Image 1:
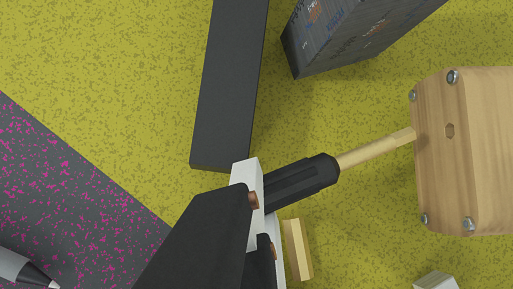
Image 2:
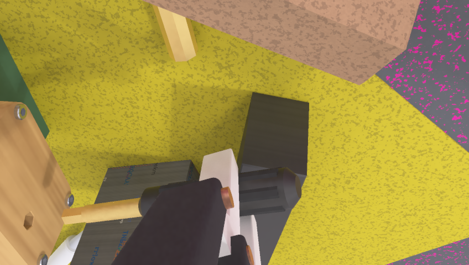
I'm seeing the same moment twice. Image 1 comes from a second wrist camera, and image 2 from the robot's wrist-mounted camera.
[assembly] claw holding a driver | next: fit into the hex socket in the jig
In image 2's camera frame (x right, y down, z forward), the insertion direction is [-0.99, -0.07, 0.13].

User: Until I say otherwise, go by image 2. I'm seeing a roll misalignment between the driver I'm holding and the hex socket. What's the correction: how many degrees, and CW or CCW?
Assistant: 24° CCW
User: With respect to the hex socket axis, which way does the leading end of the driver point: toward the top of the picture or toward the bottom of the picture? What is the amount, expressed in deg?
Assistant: 10° down
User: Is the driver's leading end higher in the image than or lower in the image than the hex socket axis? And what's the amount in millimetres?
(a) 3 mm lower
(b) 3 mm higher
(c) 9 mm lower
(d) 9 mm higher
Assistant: b
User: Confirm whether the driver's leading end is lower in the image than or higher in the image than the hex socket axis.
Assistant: Higher
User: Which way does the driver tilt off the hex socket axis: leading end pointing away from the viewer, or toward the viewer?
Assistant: Away
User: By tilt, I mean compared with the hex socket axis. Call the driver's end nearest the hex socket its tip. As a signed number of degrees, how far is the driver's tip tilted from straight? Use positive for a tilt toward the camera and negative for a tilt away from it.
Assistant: -17°
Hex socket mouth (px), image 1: [449, 130]
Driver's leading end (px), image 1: [412, 133]
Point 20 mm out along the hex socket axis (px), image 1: [403, 132]
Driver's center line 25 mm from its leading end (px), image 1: [359, 155]
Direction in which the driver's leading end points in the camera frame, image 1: [0.92, -0.36, 0.16]
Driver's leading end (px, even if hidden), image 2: [66, 216]
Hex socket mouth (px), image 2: [29, 220]
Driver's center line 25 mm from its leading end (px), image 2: [119, 209]
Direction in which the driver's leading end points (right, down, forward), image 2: [-0.92, 0.17, 0.36]
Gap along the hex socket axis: 14 mm
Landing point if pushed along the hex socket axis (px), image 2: [32, 213]
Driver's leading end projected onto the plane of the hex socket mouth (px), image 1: [444, 132]
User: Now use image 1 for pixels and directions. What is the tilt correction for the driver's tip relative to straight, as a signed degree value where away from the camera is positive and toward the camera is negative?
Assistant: -2°
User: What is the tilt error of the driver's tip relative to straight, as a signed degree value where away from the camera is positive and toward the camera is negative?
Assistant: +2°
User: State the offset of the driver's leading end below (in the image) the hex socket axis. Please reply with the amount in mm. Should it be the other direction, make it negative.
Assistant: 0
